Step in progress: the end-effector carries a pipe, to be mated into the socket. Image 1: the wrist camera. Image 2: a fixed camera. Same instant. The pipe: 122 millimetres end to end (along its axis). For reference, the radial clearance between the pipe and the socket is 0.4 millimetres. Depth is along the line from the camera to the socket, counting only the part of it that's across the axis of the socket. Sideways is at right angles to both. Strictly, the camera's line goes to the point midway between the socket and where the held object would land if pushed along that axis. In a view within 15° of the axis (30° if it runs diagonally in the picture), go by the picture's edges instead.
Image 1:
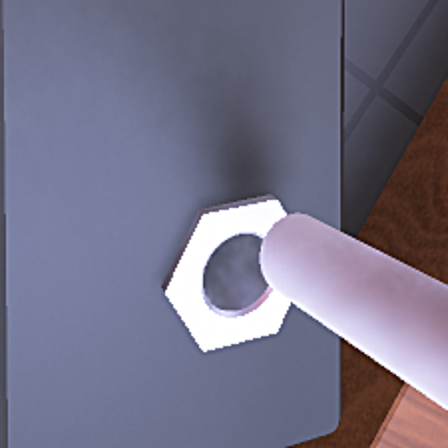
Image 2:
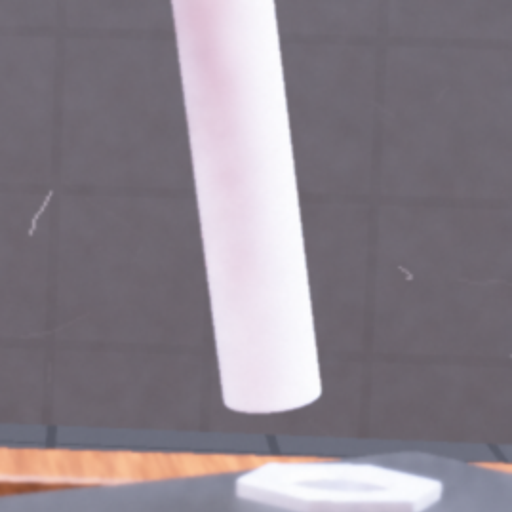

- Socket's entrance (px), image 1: (240, 274)
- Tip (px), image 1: (295, 254)
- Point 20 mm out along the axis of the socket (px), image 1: (302, 353)
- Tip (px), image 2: (272, 396)
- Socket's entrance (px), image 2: (339, 481)
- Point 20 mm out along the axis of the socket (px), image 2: (347, 300)
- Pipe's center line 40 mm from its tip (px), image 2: (227, 39)
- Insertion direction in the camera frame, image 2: [-0.02, 0.99, 0.12]
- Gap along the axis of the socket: 0.94 cm
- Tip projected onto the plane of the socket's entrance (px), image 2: (268, 480)
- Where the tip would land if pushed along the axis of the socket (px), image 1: (266, 222)

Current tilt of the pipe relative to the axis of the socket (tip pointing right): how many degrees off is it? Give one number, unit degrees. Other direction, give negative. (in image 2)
9

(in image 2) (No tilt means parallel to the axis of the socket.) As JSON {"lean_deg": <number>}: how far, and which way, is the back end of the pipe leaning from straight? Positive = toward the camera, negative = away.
{"lean_deg": 10}

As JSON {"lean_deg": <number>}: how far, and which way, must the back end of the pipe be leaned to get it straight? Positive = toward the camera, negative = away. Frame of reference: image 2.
{"lean_deg": -10}

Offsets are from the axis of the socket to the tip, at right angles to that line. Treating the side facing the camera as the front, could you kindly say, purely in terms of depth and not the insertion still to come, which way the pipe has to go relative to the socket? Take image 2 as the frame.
Toward the back

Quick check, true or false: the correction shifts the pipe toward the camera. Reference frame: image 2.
False
